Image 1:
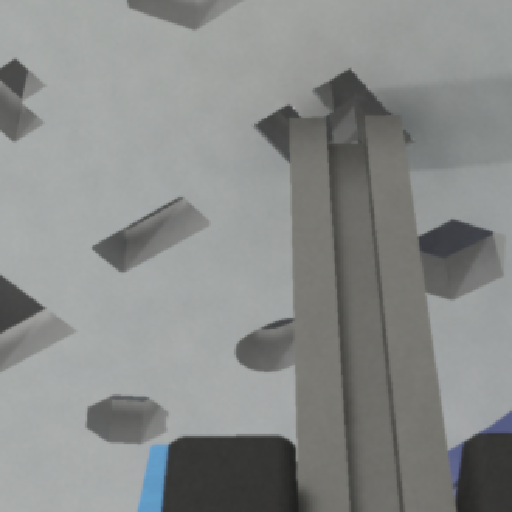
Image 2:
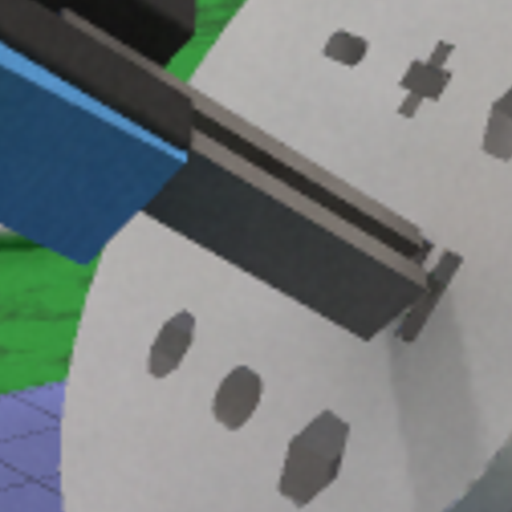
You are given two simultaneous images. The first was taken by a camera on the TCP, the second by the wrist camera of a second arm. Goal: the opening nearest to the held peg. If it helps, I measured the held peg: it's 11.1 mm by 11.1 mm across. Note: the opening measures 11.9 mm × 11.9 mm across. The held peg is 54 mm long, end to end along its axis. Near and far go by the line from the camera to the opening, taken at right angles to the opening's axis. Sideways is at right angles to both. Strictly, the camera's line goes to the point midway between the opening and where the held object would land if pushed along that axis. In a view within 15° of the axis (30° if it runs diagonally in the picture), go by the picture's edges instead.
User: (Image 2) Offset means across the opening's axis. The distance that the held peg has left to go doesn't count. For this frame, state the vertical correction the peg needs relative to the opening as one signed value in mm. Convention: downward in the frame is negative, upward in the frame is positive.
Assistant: +1.0 mm

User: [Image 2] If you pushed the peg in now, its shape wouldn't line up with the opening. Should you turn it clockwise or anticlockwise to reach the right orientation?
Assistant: Turn it anticlockwise.

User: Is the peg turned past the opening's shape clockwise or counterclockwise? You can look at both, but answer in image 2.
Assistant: clockwise

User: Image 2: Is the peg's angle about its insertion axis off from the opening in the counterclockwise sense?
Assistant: No.

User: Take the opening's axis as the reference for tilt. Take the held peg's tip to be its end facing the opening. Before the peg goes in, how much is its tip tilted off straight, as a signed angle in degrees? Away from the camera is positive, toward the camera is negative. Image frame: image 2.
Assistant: -2°
